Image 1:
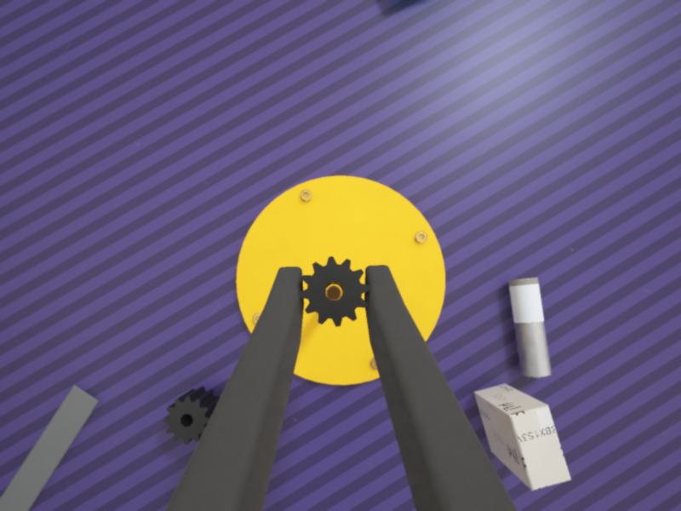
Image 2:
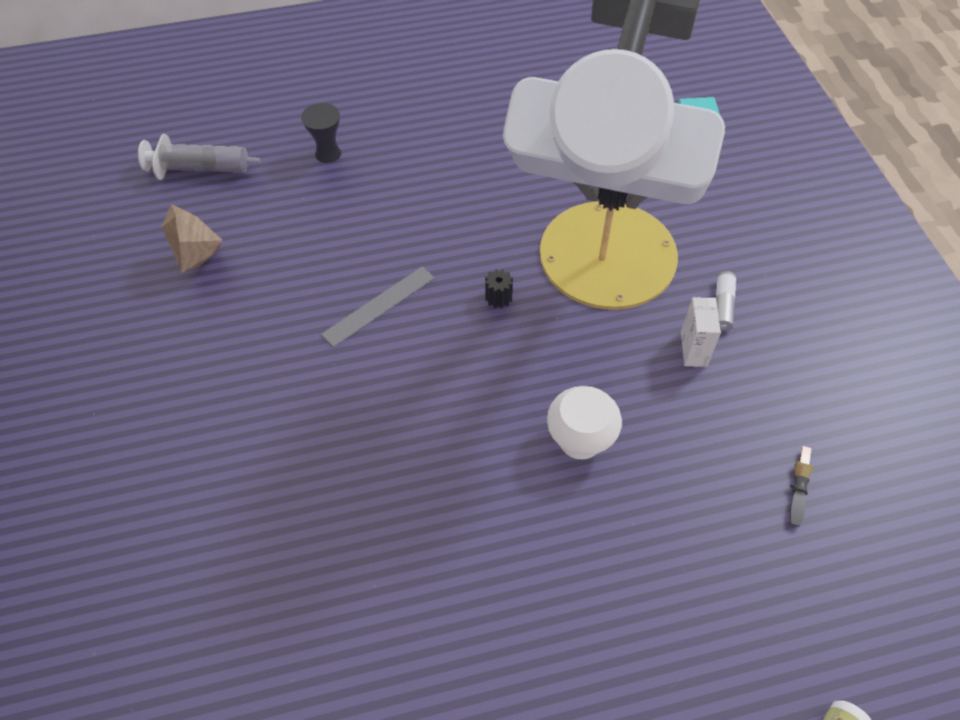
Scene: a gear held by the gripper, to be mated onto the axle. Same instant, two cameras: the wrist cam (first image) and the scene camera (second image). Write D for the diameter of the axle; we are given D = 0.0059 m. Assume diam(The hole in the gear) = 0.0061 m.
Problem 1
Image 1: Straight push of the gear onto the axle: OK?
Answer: Yes. It's lined up and straight, so push it straight on.
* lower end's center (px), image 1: [333, 292]
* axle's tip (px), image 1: [333, 292]
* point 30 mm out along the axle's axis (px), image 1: [334, 291]
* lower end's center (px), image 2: [612, 200]
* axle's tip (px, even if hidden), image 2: [611, 204]
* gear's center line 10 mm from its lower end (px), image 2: [613, 191]
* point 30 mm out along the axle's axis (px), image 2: [616, 175]
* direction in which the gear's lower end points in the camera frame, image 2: [-0.01, 0.55, 0.84]
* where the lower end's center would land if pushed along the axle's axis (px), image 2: [611, 204]
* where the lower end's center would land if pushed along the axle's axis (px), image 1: [333, 292]
